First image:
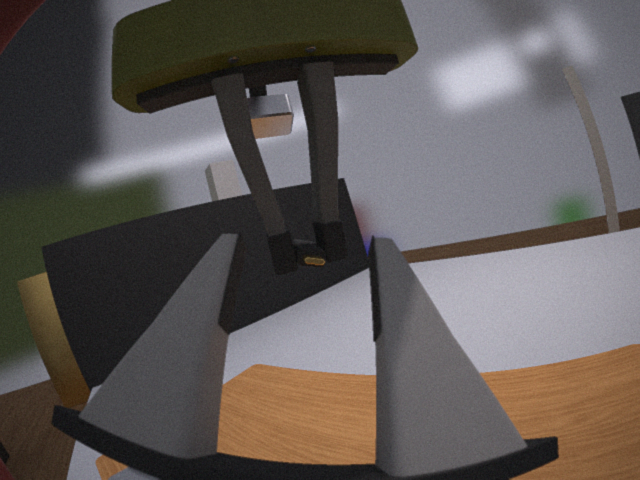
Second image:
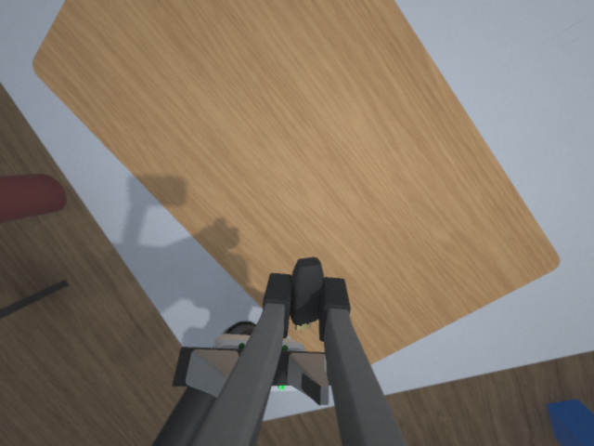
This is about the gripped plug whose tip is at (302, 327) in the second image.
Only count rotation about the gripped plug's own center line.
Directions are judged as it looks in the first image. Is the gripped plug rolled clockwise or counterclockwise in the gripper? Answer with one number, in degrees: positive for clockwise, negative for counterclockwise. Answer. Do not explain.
+21
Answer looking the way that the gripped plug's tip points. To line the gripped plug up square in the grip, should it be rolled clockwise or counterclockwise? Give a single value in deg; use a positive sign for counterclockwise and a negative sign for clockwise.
-21
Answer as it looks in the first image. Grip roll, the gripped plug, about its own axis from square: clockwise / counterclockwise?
Clockwise
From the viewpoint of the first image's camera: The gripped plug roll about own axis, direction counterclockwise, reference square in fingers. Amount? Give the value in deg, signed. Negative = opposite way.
-21
